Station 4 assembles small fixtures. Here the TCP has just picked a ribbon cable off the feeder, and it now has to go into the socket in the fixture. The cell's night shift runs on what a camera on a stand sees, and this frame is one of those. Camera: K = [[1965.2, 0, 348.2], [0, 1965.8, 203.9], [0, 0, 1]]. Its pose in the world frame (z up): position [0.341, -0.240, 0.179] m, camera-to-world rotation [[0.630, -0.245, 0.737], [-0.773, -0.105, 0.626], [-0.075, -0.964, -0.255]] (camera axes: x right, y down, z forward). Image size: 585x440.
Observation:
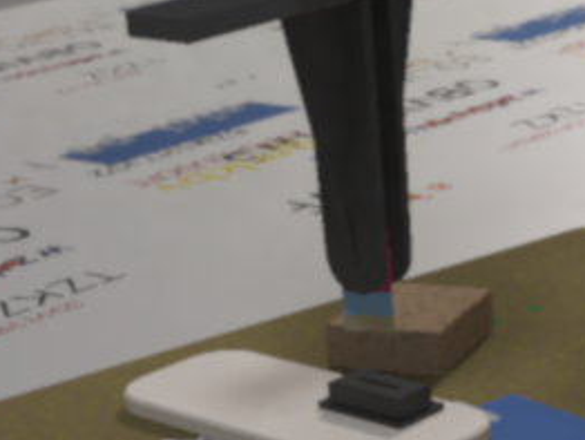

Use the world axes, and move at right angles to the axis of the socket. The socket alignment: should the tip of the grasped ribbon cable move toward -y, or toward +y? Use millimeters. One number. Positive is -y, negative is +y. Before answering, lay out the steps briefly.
Move to the right ≈ 1.3 mm, along [0.64, -0.77, 0.00]
Move further from the camera ≈ -1.5 mm, along [0.77, 0.64, 0.00]
y: 1.3 × -0.77 + -1.5 × 0.64 = -2.0 mm
Answer: 2.0
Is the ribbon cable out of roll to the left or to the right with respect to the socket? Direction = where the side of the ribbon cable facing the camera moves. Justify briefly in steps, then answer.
Across its lower end, its midline runs from (345, 329) to (394, 330)
Matched to the socket, that would run from (351, 325) to (388, 335)
So it's rolled about 29° to the right
Answer: right
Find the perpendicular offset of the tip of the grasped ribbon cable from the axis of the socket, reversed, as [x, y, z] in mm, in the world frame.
[-0.3, -1.9, 0.0]
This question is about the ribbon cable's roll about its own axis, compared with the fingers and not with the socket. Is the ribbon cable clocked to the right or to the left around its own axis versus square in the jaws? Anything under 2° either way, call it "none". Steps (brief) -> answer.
Across its lower end, its midline runs from (345, 329) to (394, 330)
Square in the fingers, that would run from (351, 325) to (388, 335)
So it's rolled about 29° to the right
Answer: right
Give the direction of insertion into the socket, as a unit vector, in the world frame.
[0.00, 0.00, -1.00]
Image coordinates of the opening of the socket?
(378, 383)
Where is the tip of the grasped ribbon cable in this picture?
(369, 330)
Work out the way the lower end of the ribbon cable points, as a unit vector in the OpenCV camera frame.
[0.06, 0.96, 0.28]
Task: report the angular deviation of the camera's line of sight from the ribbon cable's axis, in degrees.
70°
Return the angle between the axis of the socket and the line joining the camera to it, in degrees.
70°
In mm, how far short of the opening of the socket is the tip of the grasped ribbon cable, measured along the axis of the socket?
13.4 mm
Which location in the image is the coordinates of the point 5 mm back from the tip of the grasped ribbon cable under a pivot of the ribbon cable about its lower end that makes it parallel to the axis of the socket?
(368, 310)
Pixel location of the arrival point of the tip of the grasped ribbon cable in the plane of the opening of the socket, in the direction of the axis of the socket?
(373, 381)
